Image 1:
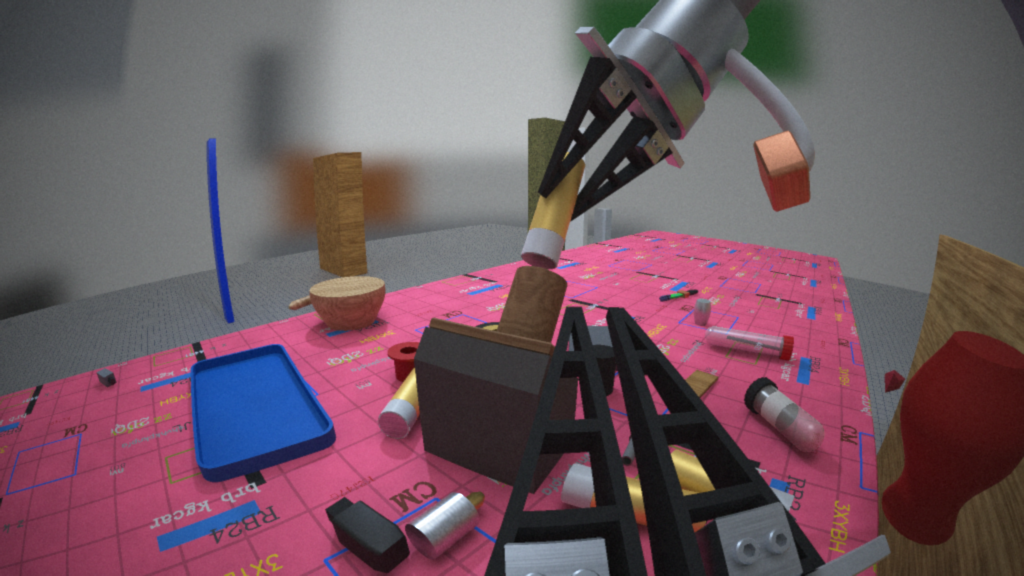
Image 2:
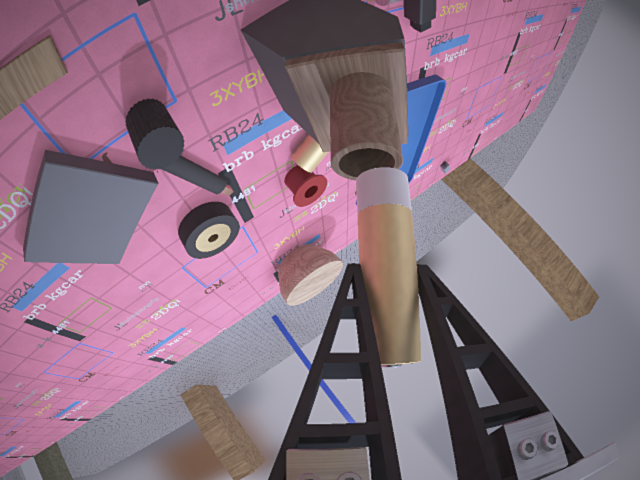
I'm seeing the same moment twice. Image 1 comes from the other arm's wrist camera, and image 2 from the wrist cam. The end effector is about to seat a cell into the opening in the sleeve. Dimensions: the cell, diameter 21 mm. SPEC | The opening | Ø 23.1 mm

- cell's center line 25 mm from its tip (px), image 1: (550,222)
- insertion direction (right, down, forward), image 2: [0.00, -0.95, 0.31]
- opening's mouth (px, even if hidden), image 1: (542,277)
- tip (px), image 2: (381,180)
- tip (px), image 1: (538,261)
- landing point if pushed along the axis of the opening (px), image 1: (535,272)
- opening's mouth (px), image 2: (367,164)
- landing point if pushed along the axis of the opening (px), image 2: (380,165)
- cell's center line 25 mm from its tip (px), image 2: (386,239)
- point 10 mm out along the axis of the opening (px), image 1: (546,261)
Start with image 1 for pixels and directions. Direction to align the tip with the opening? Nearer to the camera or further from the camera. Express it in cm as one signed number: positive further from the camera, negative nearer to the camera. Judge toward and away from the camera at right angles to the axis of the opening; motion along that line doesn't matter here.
0.4
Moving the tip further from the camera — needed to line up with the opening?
yes
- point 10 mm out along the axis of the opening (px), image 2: (368,185)
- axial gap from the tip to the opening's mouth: 0.7 cm
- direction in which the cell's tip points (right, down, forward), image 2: [0.00, -0.95, 0.31]
